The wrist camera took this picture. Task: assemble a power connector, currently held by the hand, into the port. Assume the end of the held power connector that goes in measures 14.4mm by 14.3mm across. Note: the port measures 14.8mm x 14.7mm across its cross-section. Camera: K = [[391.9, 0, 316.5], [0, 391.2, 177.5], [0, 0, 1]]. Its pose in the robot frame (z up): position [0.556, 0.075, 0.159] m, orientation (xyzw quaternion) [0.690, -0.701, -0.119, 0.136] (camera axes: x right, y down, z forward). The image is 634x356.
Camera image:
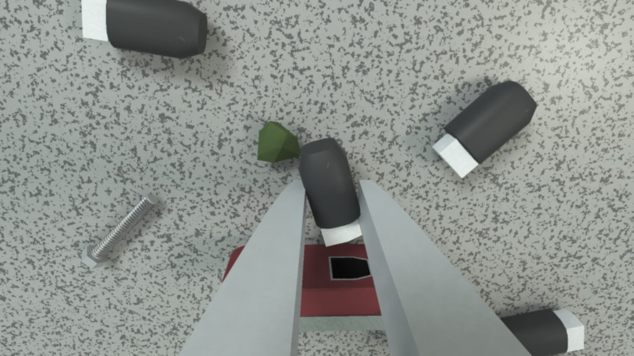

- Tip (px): (343, 232)
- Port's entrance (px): (350, 267)
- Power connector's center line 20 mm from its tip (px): (330, 189)
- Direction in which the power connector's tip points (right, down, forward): [0.27, 0.88, 0.39]
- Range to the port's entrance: 15.9 cm
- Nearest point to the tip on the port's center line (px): (351, 240)
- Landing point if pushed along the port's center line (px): (342, 259)
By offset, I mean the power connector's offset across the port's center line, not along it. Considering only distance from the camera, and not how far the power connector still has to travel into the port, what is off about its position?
It is too far from the camera
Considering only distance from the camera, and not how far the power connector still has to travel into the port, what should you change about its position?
Move it closer to the camera
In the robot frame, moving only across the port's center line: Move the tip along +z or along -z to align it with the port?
+z
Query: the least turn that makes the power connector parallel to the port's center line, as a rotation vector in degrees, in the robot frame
[0, 3, -16]
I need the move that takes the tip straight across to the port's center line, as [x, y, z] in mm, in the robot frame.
[0.0, -2.6, 5.9]
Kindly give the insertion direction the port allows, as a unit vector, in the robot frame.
[-1.00, 0.01, 0.00]
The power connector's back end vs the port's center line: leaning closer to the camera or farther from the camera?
Closer
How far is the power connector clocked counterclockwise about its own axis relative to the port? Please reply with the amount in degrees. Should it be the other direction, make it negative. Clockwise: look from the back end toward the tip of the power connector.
-2
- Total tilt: 16°
